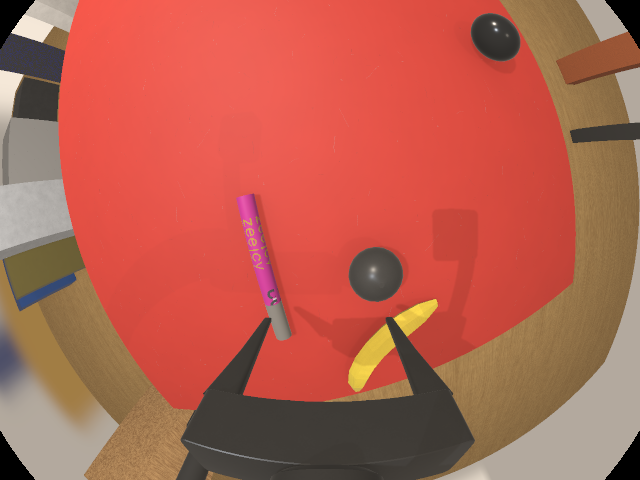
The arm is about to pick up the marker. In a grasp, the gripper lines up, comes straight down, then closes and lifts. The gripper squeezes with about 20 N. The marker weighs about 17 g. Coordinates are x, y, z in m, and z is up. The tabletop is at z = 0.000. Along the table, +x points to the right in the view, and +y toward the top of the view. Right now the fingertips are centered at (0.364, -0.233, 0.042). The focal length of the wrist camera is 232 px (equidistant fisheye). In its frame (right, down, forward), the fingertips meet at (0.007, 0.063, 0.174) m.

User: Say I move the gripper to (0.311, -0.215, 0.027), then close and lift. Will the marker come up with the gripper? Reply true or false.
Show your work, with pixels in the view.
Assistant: Open fingertips: (217, 287) and (320, 290)
Their height above the table: 0.027 m
Way in: clear.
Between the pads: nothing. They close 0.011 m short of it.
Answer: false
